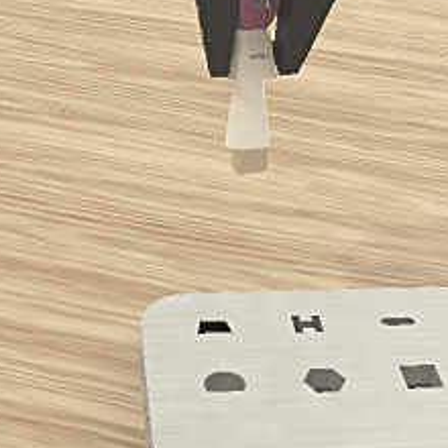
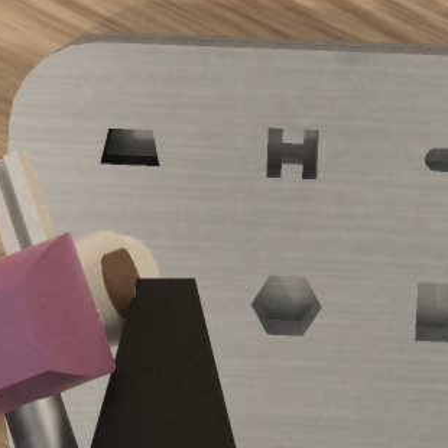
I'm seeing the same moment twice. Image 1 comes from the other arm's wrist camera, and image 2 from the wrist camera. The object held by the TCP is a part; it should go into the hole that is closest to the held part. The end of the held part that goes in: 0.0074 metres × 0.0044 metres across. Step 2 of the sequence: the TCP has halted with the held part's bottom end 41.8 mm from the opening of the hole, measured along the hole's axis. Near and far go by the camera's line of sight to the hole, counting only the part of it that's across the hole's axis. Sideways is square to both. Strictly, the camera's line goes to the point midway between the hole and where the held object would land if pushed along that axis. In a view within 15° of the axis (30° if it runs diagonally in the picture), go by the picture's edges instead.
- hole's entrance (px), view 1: (213,326)
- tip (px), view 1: (247,172)
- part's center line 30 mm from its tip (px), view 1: (249,34)
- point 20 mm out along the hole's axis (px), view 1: (219,252)
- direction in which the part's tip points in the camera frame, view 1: [-0.02, 0.99, 0.13]
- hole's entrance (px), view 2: (130,147)
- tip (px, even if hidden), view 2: (115,279)
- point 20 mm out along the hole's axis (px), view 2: (106,187)
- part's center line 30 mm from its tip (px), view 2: (41,316)
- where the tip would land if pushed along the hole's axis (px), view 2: (162,168)
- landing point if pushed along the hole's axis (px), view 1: (234,333)

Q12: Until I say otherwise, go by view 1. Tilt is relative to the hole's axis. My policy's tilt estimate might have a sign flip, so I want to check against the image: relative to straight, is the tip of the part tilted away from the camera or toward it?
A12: The tip is tilted toward the camera.

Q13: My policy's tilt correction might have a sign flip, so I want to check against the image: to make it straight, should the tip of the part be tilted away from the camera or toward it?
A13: The tip should be tilted away from the camera.

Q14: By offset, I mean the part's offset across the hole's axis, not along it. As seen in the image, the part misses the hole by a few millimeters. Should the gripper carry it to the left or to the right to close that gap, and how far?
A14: To the left, 5 mm

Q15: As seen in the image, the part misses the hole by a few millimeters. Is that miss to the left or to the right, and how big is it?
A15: To the right, 5 mm

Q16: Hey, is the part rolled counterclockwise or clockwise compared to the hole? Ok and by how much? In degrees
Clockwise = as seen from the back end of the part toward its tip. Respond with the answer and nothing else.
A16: counterclockwise, 23 degrees

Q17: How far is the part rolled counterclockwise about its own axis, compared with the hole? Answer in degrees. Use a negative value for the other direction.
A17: 23

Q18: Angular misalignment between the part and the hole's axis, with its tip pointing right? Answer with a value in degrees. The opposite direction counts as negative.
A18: 4

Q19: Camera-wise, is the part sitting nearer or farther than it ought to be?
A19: nearer

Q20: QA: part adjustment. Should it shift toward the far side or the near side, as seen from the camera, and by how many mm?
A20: Far side, 2 mm
